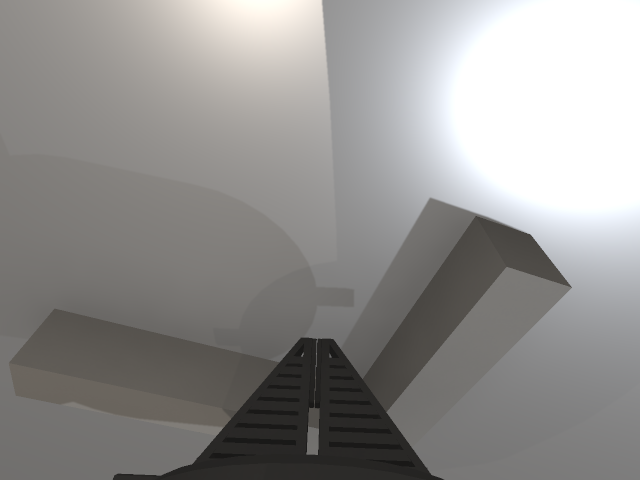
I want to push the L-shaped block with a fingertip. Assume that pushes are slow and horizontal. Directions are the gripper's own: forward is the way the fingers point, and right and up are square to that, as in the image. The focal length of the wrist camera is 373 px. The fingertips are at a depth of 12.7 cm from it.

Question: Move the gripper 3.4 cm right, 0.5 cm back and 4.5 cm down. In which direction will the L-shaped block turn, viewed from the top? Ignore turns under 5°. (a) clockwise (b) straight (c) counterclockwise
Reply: a

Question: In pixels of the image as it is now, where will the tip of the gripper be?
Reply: (398, 418)
